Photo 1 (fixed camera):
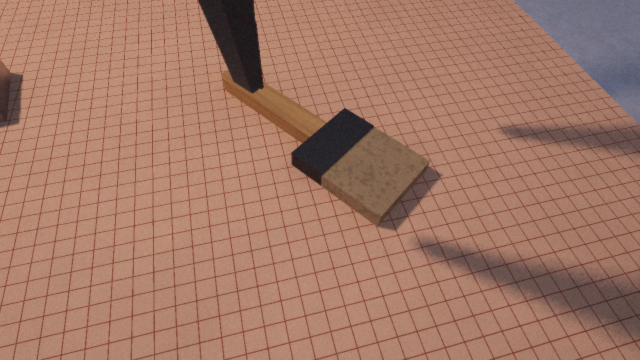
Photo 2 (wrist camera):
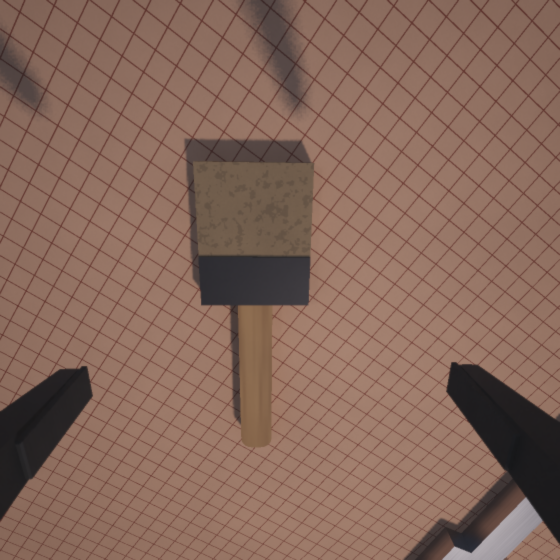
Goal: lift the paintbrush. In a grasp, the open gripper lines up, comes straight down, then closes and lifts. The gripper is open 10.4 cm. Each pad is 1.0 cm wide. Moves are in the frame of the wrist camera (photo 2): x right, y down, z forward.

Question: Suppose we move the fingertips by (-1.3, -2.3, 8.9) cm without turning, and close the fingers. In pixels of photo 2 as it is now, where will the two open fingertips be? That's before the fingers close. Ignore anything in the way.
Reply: (153, 292) and (348, 291)

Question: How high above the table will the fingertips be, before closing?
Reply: 0.6 cm

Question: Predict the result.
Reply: It's held firmly, and lifts cleanly.

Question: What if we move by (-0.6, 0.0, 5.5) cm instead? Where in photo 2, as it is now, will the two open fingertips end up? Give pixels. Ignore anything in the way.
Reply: (142, 346) and (379, 344)

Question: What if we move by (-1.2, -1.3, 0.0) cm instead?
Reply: (48, 335) and (406, 332)

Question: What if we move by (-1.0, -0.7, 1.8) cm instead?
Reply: (87, 346) and (394, 343)
